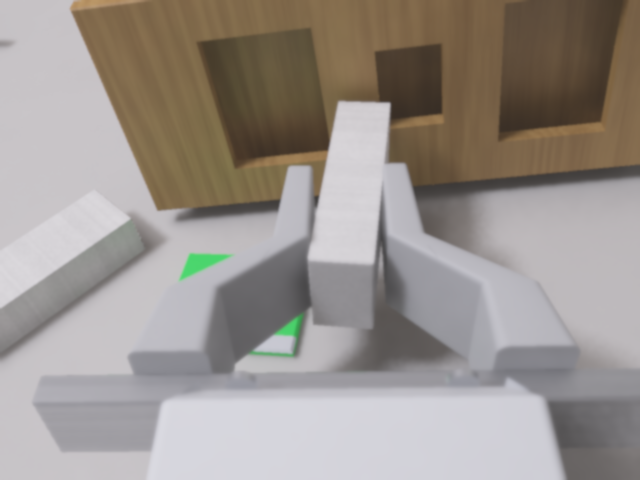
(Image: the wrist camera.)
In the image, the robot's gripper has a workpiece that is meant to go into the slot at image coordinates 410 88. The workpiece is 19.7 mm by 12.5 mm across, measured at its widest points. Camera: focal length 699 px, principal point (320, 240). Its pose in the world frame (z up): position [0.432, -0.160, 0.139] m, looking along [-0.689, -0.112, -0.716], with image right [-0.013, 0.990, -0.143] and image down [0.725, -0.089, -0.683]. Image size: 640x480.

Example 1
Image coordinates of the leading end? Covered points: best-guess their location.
(364, 135)
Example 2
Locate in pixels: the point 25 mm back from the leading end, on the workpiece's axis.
(355, 199)
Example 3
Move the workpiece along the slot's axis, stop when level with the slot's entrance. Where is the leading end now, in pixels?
(363, 124)
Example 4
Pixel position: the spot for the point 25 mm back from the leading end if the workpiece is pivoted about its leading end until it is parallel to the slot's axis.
(367, 203)
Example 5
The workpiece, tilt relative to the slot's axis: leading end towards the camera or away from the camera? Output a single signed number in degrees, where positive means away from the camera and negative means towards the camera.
3
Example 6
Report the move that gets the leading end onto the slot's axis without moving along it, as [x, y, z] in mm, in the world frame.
[0.0, 12.4, 9.4]
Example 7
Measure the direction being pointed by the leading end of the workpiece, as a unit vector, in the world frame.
[-0.99, 0.11, -0.06]
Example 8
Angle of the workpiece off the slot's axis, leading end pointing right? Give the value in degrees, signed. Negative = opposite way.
6
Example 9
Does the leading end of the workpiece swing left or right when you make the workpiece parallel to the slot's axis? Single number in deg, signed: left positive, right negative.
6
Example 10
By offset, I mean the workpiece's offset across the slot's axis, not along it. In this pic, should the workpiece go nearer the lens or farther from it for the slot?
Nearer
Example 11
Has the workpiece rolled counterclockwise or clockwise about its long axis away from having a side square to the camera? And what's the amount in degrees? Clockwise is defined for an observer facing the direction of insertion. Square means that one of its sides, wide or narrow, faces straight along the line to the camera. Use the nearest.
7° counterclockwise
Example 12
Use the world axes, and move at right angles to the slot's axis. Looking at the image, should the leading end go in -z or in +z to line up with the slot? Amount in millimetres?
9.4 mm +z
